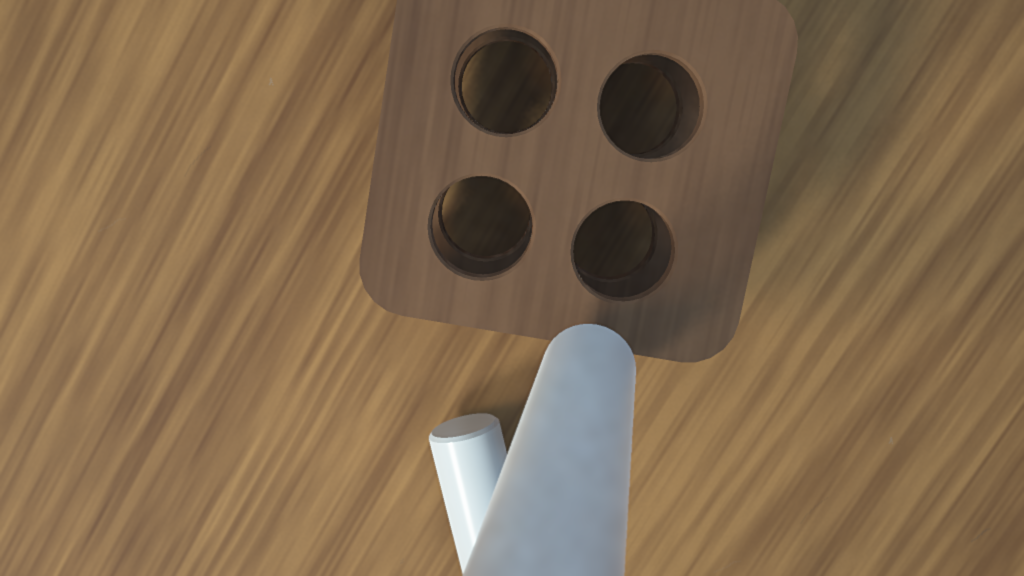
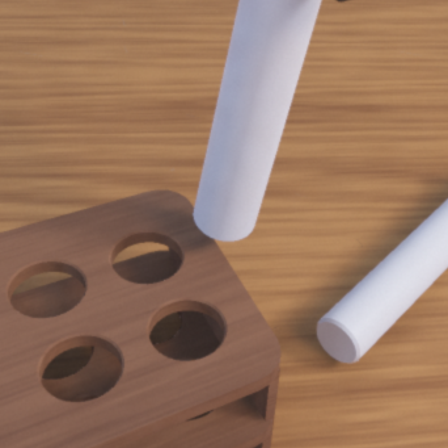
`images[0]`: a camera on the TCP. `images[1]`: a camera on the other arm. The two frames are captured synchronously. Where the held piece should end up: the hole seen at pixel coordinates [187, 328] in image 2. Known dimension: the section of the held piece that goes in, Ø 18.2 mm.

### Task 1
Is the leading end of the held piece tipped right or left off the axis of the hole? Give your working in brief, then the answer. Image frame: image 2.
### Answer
Leading end at (223, 219)
50 mm back along its center line: (256, 90)
If it were straight, that would be at (230, 78)
The difference has a component of 26.7 px right
At about 3.96 px/mm, that's 26.7 / 3.96 = 6.7 mm
Its back end leans asin(6.7 / 50) = 8° that way, so its leading end points left
Answer: left
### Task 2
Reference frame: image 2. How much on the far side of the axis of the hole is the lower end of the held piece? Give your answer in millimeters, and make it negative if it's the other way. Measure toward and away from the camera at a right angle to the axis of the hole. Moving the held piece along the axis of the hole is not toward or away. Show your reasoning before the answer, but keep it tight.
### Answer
Leading end at (223, 219), hole at (187, 328)
Gap along the axis ≈ 9.6 mm
Pushed straight in, it lands at (222, 242)
Its miss has a component of 86.2 px away from the camera
Scale that way ≈ 2.65 px/mm
Offset = 86.2 / 2.65 = 32.5 mm
Answer: 32.5
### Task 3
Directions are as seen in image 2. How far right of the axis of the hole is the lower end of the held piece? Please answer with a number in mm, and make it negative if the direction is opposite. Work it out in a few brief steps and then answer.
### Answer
Leading end at (223, 219), hole at (187, 328)
Gap along the axis ≈ 9.6 mm
Pushed straight in, it lands at (222, 242)
Its miss has a component of 33.5 px right
Scale that way ≈ 3.53 px/mm
Offset = 33.5 / 3.53 = 9.5 mm
Answer: 9.5
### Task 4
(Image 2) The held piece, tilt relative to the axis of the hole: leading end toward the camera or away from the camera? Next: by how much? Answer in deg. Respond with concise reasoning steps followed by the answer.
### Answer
If it were straight, the held piece would be seen about 46° from end-on
It's seen about 42° from end-on
Its back end leans 46 - 42 = 4° toward the camera, so its leading end points away from the camera
Answer: away, 4°
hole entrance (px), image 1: (481, 227)
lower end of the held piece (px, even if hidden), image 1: (589, 367)
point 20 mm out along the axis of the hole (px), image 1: (478, 239)
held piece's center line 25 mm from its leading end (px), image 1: (579, 412)
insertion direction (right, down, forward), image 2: [-0.11, 0.74, 0.66]
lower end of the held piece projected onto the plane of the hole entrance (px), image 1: (585, 355)
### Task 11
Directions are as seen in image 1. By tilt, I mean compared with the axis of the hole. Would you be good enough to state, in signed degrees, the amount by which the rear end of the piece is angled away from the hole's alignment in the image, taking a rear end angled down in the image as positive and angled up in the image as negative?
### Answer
+4°
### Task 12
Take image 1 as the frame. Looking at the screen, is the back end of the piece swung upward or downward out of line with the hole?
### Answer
downward
